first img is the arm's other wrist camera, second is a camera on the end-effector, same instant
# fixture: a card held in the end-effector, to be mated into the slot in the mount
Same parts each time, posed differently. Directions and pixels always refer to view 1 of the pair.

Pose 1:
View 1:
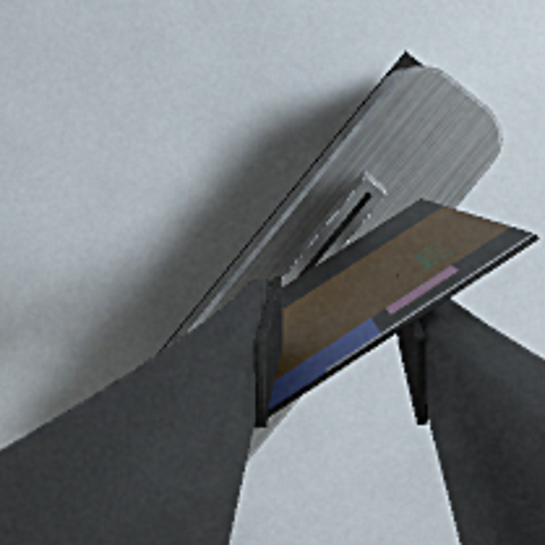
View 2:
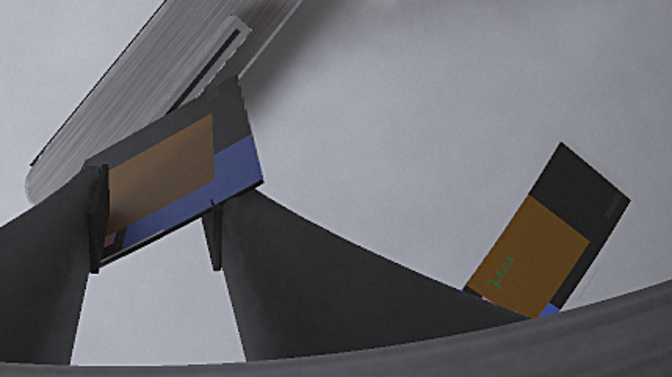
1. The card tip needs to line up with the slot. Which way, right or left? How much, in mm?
left, 7.2 mm

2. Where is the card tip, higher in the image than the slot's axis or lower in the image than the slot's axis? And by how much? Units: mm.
higher, 6.0 mm

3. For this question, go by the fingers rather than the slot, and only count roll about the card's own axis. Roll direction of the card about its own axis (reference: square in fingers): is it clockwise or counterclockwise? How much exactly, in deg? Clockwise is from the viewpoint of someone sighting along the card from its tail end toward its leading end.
counterclockwise, 30.5 degrees

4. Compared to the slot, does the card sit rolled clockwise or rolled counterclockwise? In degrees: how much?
clockwise, 19.3 degrees

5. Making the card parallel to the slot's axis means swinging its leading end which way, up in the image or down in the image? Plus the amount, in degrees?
up, 5.7 degrees
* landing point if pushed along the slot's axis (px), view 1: [329, 253]
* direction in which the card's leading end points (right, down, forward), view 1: [-0.08, 0.09, 0.99]

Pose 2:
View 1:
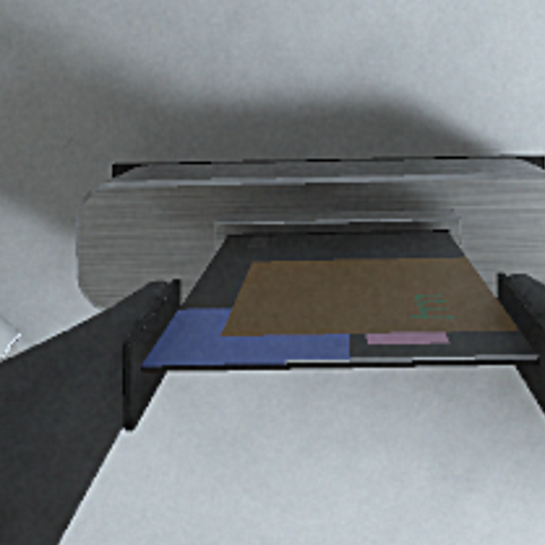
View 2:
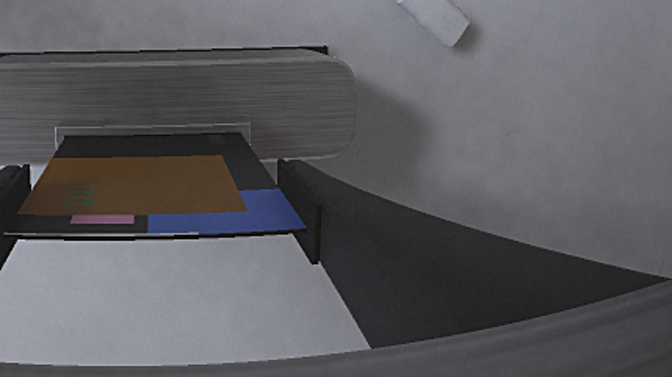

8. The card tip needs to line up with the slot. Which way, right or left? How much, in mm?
0.0 mm

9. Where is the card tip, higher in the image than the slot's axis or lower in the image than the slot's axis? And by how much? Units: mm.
0.0 mm

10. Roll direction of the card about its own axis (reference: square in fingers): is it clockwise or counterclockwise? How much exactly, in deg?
0.0 degrees

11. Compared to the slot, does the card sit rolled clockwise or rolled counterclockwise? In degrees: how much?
0.0 degrees

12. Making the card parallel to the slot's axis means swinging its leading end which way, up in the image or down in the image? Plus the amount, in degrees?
0.0 degrees
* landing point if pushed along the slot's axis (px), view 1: [337, 235]
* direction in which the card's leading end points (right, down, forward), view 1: [0.00, -0.01, 1.00]

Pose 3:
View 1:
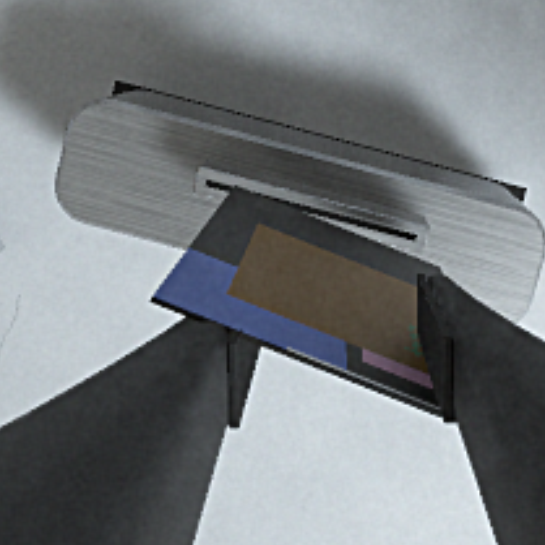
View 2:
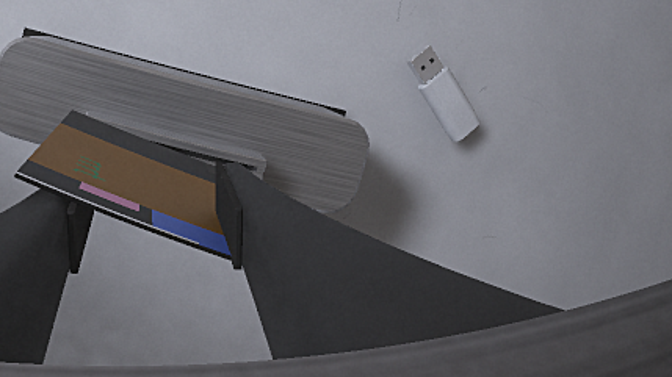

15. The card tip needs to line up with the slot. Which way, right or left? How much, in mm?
left, 6.6 mm

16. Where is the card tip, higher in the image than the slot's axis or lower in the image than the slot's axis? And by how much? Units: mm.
lower, 2.9 mm

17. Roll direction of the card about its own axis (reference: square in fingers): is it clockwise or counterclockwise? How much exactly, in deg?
clockwise, 23.2 degrees

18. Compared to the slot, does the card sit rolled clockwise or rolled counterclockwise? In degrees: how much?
clockwise, 7.3 degrees

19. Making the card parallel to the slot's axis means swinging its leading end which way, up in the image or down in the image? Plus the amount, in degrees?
up, 0.2 degrees
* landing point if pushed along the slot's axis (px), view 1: [337, 222]
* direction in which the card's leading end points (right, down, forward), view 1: [0.00, -0.05, 1.00]

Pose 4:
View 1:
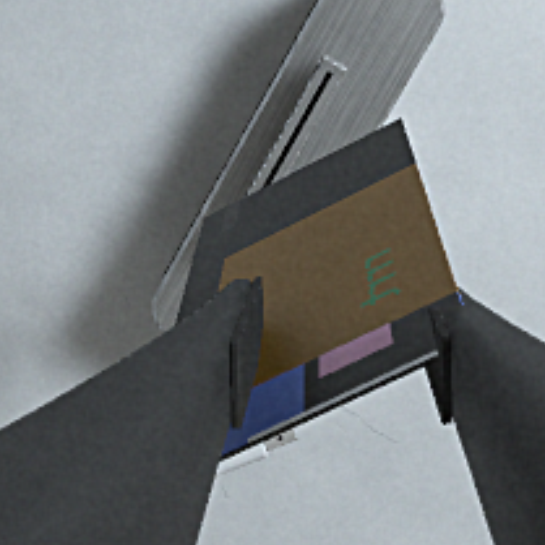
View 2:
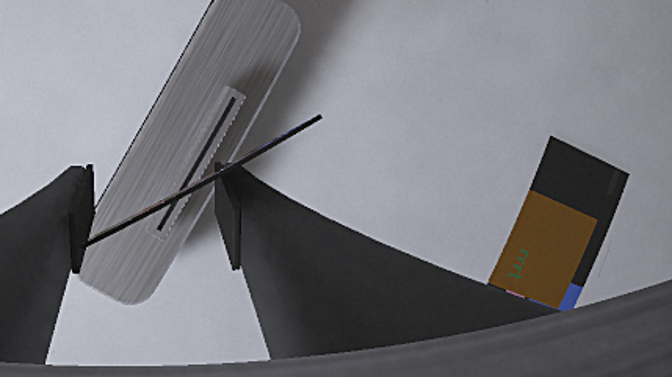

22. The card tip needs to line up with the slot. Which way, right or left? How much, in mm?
left, 6.4 mm

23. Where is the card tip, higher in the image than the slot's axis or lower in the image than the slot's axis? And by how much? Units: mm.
higher, 3.5 mm

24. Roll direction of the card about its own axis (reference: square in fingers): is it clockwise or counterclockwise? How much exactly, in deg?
counterclockwise, 27.0 degrees

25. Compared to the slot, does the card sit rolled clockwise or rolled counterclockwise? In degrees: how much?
clockwise, 32.3 degrees

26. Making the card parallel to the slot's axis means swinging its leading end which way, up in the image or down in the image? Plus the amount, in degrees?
down, 10.8 degrees
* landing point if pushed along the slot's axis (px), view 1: [305, 144]
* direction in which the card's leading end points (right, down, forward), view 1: [-0.03, -0.30, 0.95]

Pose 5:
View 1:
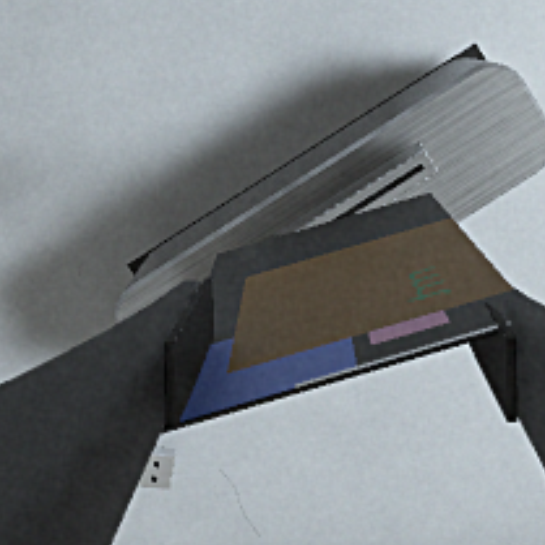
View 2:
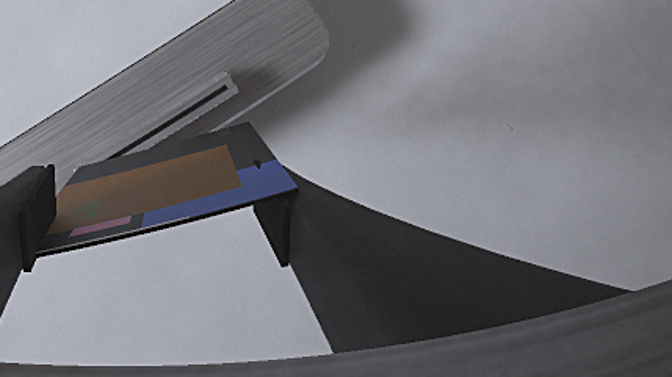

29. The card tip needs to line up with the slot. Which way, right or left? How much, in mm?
right, 2.9 mm

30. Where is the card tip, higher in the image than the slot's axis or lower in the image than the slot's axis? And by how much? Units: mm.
higher, 2.7 mm

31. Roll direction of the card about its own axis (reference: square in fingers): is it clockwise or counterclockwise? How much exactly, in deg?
counterclockwise, 14.5 degrees

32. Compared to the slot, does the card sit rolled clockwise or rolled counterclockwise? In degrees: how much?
clockwise, 16.9 degrees

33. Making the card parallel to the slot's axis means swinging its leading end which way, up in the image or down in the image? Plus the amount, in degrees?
up, 0.5 degrees
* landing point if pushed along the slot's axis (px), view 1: [323, 212]
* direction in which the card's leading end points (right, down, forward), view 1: [-0.05, -0.06, 1.00]

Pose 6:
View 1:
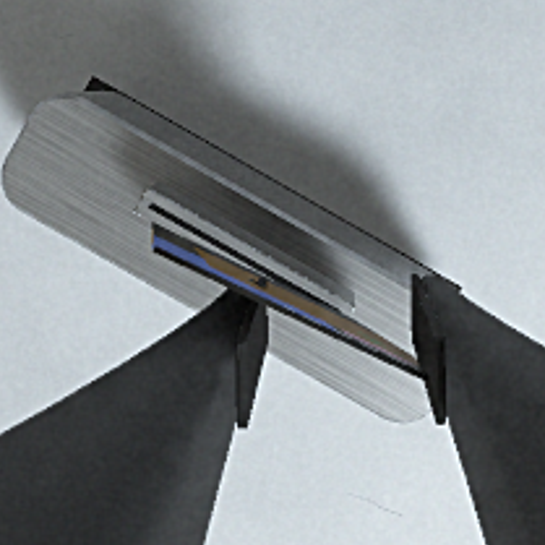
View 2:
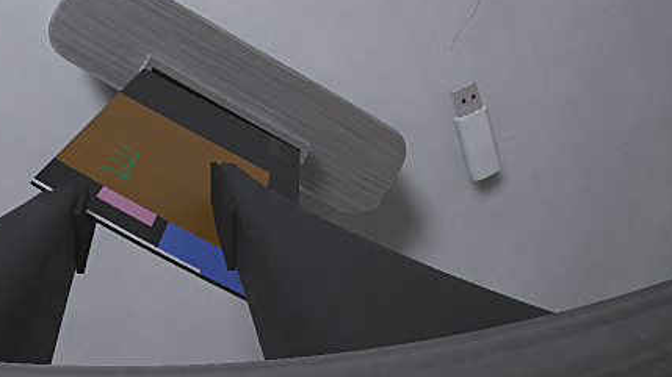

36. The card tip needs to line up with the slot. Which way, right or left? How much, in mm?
left, 2.7 mm

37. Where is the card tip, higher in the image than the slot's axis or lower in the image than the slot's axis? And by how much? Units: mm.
lower, 1.6 mm

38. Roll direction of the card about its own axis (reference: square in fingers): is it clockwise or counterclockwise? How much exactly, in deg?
clockwise, 27.2 degrees

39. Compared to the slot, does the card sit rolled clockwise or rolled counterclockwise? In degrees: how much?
counterclockwise, 2.9 degrees

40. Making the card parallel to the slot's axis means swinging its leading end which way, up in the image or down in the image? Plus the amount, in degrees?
up, 8.3 degrees
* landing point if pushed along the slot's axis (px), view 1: [255, 265]
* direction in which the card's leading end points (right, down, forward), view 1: [-0.23, 0.13, 0.96]
